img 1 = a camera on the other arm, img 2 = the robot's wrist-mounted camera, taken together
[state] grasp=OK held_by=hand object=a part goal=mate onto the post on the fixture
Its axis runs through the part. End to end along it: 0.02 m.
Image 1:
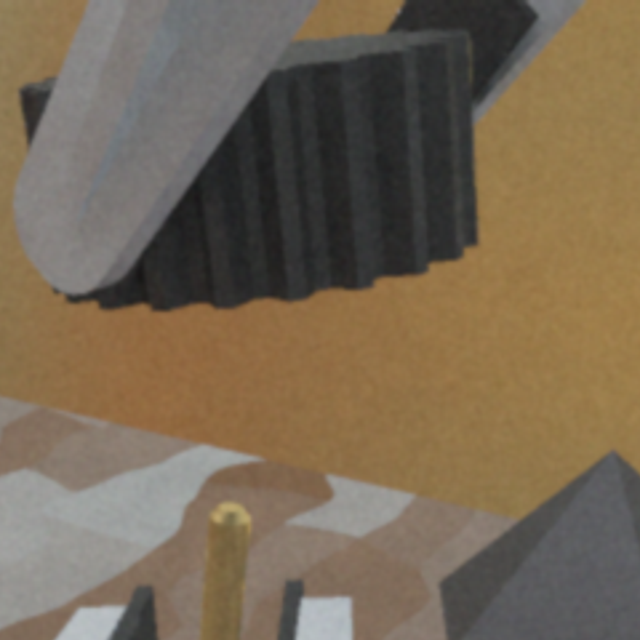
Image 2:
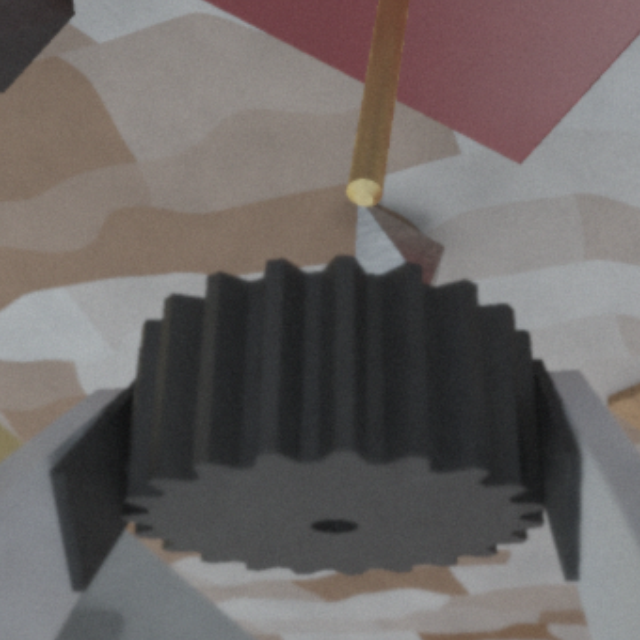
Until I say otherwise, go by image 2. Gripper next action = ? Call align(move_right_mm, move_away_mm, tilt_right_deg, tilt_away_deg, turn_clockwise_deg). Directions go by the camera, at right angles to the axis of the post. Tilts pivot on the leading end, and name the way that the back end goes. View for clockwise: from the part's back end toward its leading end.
align(0.3, 1.6, -7, -9, 0)
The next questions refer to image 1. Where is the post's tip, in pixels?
(230, 507)
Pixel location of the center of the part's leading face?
(264, 259)
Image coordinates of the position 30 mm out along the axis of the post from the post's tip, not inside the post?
(253, 251)
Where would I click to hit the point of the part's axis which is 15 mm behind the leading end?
(248, 113)
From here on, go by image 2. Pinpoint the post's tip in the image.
(363, 199)
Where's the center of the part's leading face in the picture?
(336, 362)
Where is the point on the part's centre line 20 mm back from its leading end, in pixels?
(334, 523)
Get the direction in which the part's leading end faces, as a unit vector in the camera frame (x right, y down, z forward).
[0.00, -0.92, 0.40]
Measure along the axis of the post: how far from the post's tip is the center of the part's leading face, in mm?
29 mm
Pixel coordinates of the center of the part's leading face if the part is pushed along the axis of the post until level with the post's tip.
(362, 190)
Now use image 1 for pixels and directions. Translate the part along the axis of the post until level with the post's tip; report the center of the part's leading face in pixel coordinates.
(241, 511)
